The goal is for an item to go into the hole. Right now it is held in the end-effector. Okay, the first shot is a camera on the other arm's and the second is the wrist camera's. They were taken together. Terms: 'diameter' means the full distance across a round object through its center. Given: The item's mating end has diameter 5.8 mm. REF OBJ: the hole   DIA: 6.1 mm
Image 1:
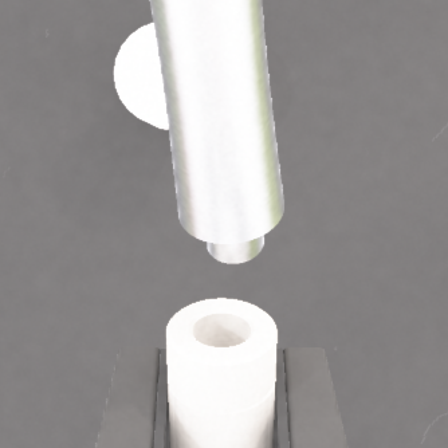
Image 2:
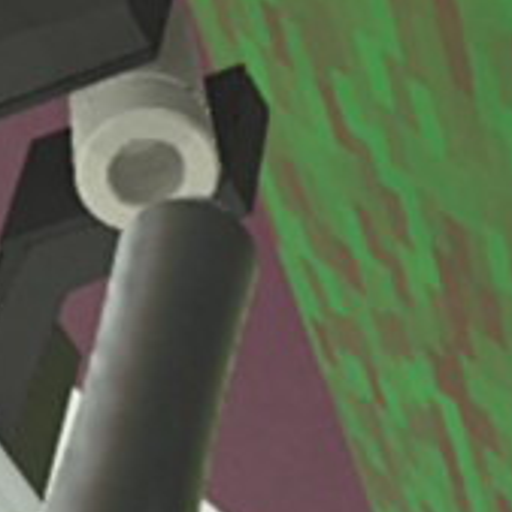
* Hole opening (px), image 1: (221, 327)
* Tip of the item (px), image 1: (235, 244)
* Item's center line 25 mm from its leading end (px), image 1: (208, 22)
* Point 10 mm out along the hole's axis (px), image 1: (221, 243)
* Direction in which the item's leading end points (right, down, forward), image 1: [0.10, 0.79, 0.60]
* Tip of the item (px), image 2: (196, 225)
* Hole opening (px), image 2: (147, 173)
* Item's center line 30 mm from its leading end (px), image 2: (134, 468)
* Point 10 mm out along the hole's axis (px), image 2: (157, 239)
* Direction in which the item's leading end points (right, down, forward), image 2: [0.22, -0.57, 0.79]
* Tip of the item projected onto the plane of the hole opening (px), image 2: (186, 172)
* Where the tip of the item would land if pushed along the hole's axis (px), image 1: (235, 312)
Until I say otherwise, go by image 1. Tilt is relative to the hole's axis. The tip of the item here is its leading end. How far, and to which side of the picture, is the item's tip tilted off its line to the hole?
6° to the right
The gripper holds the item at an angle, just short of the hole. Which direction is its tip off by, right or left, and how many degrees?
Right, 6 degrees
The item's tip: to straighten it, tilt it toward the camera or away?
Toward, by 11°.
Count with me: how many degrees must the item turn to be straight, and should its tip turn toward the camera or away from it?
11 degrees, toward the camera.
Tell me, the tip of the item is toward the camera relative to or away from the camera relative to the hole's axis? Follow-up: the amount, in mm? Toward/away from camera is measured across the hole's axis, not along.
Away, 2.8 mm
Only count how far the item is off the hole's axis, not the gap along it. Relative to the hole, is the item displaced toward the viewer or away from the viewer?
Away from the viewer
